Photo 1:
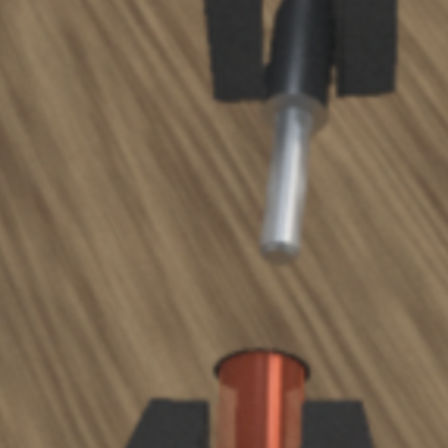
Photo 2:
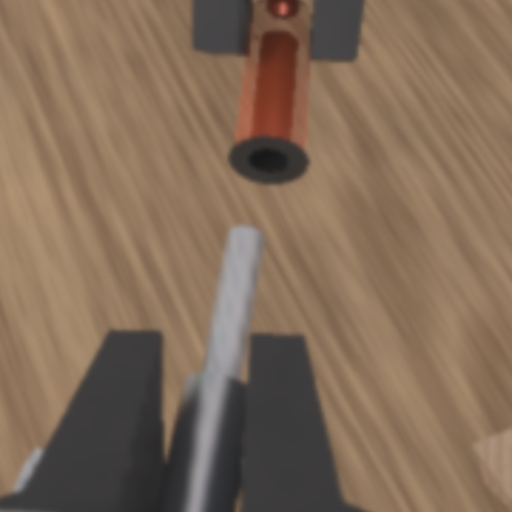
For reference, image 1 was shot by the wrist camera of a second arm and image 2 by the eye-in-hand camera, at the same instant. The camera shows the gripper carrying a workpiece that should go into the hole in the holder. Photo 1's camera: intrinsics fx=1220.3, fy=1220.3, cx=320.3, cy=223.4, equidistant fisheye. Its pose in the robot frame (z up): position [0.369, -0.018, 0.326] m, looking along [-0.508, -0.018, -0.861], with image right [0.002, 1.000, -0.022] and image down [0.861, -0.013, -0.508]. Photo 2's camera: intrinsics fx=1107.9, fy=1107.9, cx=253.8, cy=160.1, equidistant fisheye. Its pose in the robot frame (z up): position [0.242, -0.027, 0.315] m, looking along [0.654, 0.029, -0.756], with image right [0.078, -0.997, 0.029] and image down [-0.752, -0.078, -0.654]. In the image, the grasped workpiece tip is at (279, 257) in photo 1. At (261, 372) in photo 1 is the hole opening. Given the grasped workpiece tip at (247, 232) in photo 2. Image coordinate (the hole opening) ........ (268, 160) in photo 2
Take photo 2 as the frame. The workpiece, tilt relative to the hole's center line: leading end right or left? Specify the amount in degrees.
right, 4 deg
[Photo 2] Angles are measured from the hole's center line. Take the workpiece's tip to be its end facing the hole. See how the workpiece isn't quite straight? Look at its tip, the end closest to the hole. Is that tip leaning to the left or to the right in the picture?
Right
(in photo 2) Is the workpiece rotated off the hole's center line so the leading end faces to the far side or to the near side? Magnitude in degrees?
near side, 1 deg
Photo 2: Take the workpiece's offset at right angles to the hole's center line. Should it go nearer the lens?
No
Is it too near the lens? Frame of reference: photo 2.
Yes
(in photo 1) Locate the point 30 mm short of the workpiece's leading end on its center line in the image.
(303, 35)
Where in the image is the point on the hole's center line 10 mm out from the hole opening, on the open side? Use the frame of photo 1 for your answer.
(264, 281)
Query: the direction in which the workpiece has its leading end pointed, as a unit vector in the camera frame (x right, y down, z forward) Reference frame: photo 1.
[-0.07, 0.81, -0.58]
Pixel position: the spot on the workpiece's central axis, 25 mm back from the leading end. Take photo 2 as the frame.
(206, 456)
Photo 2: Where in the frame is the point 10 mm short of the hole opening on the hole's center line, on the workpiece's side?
(261, 236)
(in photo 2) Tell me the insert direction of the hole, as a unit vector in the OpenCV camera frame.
[0.08, -0.80, 0.59]
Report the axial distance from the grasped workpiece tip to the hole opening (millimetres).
11 mm
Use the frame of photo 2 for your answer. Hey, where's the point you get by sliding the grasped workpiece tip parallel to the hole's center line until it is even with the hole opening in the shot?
(255, 146)
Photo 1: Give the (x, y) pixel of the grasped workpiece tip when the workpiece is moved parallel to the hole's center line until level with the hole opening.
(276, 360)
